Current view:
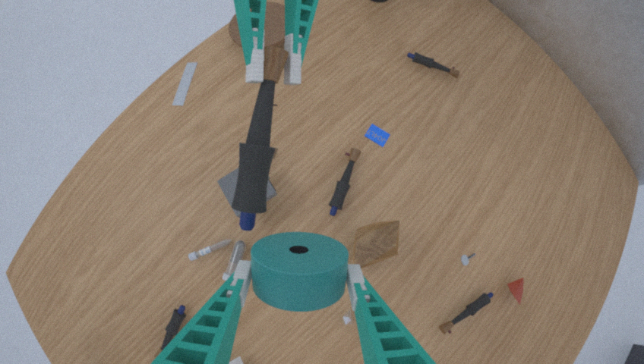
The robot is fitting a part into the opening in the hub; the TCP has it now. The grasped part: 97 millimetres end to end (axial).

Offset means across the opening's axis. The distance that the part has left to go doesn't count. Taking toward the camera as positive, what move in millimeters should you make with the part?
22.2 mm
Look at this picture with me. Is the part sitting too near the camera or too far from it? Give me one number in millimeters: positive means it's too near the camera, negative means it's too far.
-22.2 mm
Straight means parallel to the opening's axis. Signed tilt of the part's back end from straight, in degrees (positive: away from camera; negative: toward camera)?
+3°
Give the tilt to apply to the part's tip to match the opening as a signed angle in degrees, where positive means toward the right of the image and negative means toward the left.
+7°
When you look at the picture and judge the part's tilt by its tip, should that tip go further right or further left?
The tip should go further right.
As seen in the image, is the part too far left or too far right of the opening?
Too far left
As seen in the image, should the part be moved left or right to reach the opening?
Right
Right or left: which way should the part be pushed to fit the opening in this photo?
It should be pushed to the right.
